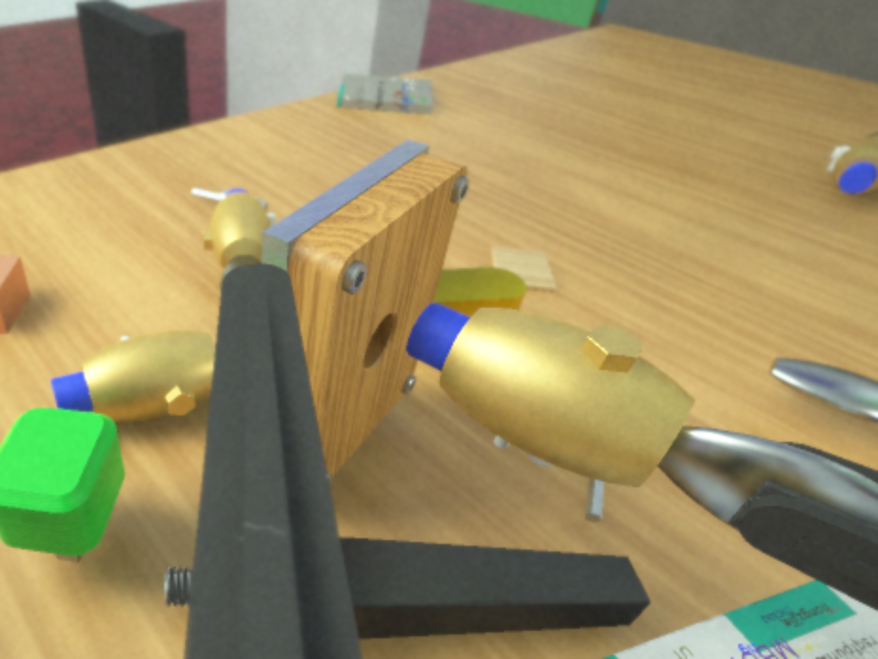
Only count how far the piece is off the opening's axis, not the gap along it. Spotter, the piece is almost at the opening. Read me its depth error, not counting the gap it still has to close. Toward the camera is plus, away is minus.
+10.7 mm

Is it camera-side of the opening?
Yes.

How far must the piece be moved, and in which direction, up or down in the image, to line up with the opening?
7.0 mm down

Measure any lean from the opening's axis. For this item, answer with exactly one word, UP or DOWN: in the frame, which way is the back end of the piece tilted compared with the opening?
DOWN

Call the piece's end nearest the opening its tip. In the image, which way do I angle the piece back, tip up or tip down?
Tip down
